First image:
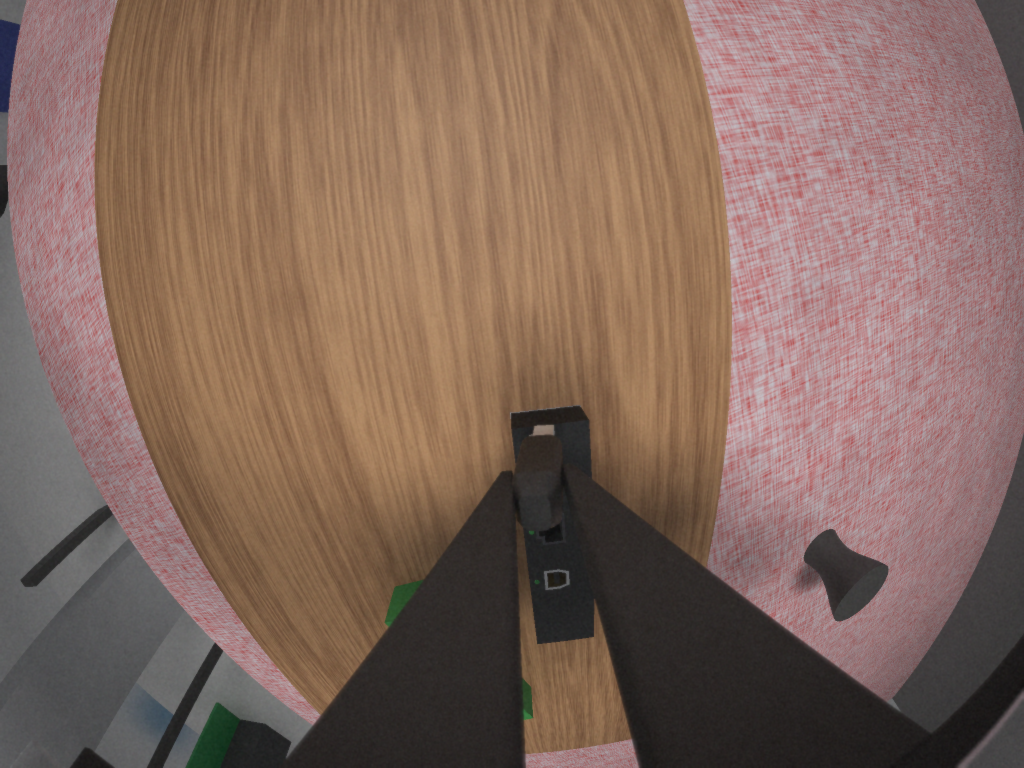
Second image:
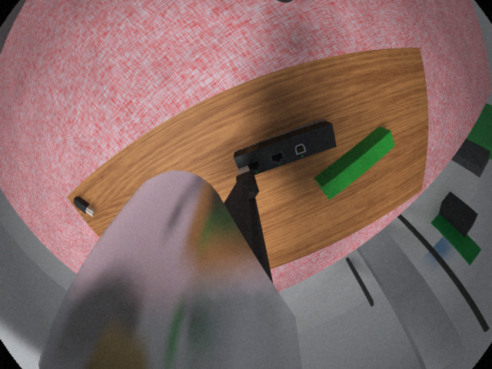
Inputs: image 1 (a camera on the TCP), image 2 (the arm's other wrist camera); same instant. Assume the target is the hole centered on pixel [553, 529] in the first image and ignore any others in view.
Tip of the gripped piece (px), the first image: [545, 440]
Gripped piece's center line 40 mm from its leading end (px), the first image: [536, 505]
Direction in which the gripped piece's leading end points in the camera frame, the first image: [0.13, -0.30, 0.94]
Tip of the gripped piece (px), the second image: [243, 169]
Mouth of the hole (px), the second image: [277, 157]
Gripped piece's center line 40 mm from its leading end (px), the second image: [248, 193]
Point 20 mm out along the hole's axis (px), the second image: [280, 164]
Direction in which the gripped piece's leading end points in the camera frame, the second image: [-0.14, -0.59, 0.79]
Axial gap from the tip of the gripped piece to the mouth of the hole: 1 mm
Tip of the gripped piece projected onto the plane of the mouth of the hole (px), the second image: [243, 169]
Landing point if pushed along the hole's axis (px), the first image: [545, 439]

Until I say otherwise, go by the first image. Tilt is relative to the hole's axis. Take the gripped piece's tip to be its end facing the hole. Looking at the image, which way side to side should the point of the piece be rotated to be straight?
Left

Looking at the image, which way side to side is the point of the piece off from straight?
Right

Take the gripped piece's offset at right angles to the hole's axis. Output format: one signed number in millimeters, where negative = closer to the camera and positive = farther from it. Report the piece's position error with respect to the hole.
-38

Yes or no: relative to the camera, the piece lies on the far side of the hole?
No

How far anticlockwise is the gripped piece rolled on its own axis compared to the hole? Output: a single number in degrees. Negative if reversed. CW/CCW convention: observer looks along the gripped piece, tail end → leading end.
0

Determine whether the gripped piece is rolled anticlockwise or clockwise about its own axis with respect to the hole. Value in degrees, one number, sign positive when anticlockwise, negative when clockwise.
0

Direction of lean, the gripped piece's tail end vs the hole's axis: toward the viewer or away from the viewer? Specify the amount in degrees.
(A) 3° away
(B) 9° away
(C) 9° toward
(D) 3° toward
A

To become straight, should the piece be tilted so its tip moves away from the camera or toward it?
It should be tilted so its tip moves away from the camera.

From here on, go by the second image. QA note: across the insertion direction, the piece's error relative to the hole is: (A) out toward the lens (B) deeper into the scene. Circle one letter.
B

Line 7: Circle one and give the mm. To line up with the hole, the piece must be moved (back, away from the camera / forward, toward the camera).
Forward, toward the camera, 6 mm
